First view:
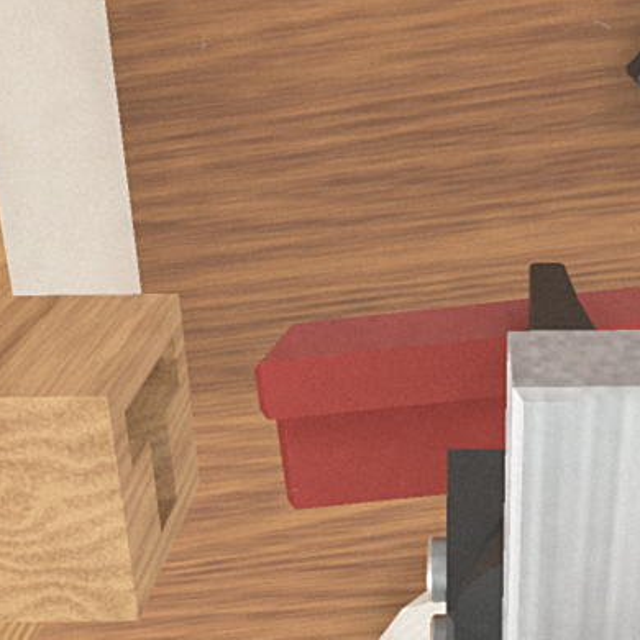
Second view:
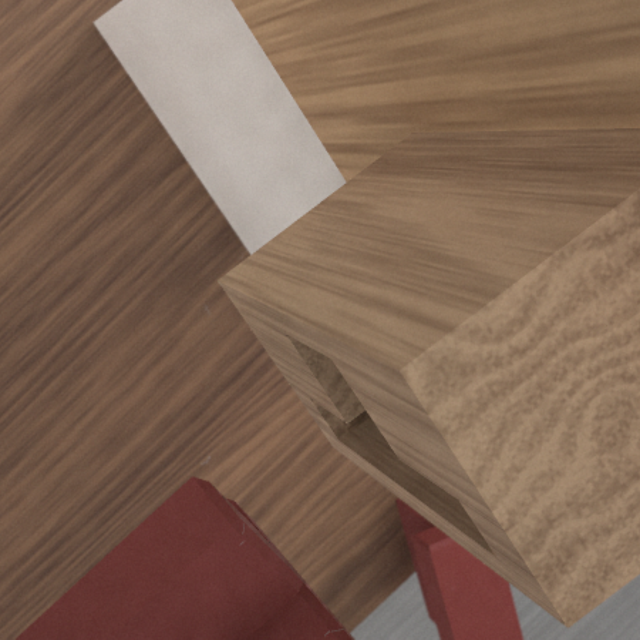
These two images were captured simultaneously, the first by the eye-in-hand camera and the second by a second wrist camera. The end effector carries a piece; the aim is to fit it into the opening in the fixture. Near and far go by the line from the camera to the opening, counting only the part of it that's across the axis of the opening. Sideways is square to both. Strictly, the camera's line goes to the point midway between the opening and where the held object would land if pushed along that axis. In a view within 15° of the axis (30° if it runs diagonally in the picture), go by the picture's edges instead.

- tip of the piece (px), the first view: x=280, y=422
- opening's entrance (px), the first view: x=160, y=445
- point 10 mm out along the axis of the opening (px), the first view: x=226, y=445
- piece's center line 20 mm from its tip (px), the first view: x=414, y=408
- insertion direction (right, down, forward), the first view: [-1.00, 0.01, 0.00]
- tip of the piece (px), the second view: x=267, y=542
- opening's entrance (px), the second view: x=357, y=419
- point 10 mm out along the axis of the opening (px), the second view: x=295, y=466
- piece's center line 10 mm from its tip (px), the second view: x=209, y=595
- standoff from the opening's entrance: 18.8 mm
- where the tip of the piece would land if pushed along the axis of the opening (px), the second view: x=385, y=453
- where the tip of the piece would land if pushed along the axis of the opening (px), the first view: x=153, y=423
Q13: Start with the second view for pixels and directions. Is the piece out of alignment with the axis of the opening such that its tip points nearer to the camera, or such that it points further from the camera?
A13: nearer
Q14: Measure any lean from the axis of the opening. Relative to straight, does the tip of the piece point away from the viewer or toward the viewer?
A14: toward
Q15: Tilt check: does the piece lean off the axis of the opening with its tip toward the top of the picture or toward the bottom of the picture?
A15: up
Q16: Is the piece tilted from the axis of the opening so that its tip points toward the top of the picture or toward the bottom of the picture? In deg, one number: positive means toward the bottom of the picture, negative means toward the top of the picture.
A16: -4
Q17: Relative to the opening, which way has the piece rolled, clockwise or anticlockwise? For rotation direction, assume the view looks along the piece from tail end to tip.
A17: clockwise
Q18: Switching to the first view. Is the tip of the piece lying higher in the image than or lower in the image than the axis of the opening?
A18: higher
